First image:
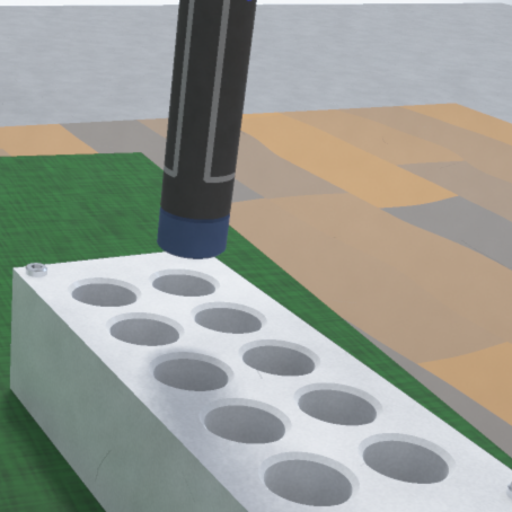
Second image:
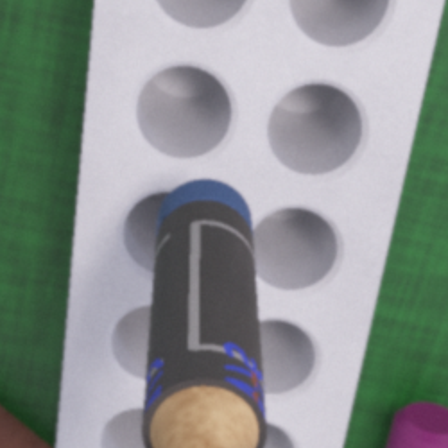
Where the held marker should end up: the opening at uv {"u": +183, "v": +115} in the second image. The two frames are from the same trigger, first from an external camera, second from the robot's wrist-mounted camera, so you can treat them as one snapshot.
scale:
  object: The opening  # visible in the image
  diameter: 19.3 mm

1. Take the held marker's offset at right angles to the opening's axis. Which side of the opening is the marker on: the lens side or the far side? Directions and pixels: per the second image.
the far side
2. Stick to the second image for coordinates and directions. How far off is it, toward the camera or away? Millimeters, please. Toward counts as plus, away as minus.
-10.9 mm
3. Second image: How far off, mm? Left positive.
-4.5 mm
